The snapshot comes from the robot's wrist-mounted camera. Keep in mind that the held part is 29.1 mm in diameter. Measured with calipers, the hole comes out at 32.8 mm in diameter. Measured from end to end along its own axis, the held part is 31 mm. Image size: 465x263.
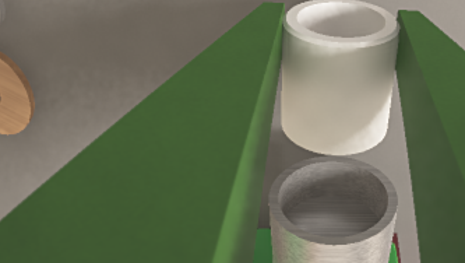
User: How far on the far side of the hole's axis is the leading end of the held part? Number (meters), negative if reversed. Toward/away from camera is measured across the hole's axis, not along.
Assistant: 0.004
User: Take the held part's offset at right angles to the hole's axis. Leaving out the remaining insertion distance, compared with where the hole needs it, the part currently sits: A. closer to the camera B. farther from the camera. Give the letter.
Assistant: B
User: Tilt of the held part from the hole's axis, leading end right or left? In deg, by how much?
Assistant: 1 degree left
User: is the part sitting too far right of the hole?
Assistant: no
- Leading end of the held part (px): (334, 122)
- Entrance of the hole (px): (333, 196)
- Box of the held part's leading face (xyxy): [281, 94, 386, 155]
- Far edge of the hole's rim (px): (334, 161)
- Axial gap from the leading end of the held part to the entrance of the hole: 0.025 m
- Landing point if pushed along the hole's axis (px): (331, 188)
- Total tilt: 2 degrees
